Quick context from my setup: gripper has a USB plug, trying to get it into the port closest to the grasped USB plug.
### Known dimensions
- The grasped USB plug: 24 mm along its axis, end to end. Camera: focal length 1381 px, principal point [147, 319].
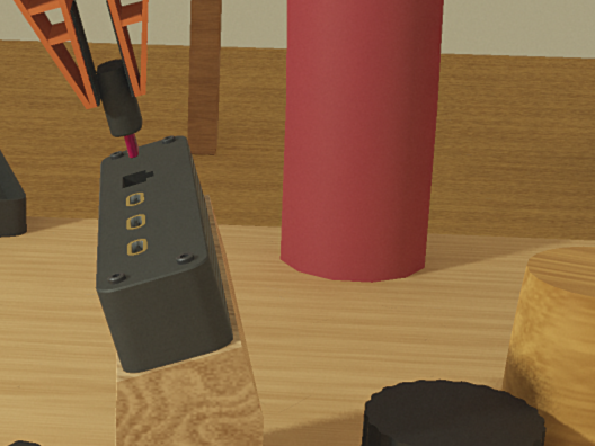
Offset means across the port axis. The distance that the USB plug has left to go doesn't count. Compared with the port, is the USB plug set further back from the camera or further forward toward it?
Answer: Further forward
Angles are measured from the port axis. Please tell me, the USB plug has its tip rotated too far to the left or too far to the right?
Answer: Too far to the left.
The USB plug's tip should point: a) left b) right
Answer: b
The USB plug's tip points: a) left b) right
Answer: a
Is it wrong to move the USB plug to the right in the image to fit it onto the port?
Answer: Yes
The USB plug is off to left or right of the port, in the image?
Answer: Right
